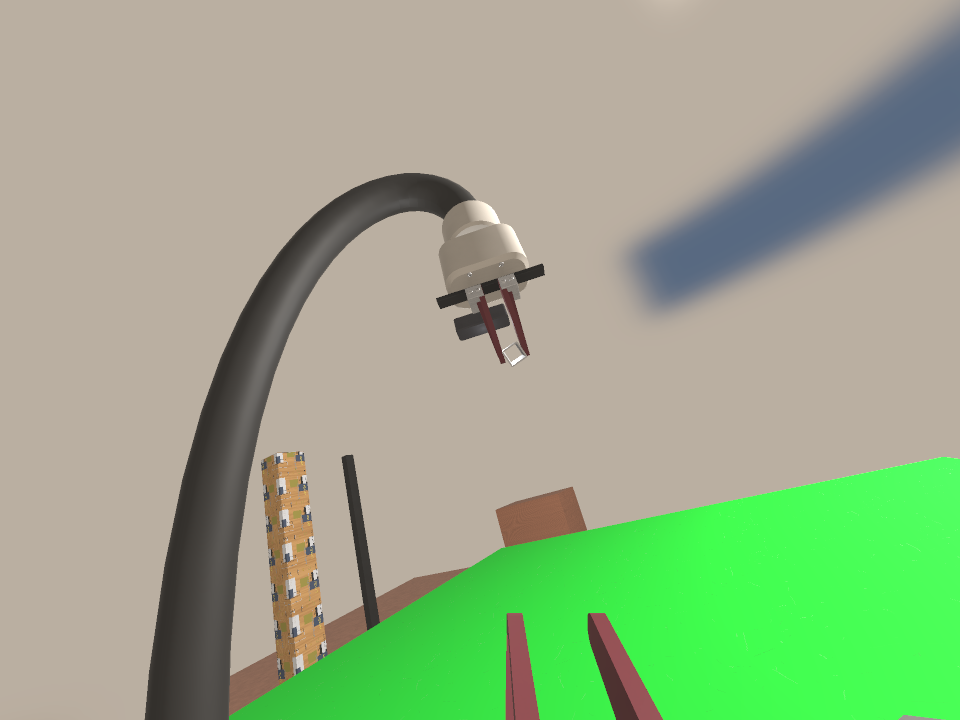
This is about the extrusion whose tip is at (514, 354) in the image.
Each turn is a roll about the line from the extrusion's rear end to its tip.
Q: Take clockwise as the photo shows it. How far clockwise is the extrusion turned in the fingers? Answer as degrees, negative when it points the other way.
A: -17.2
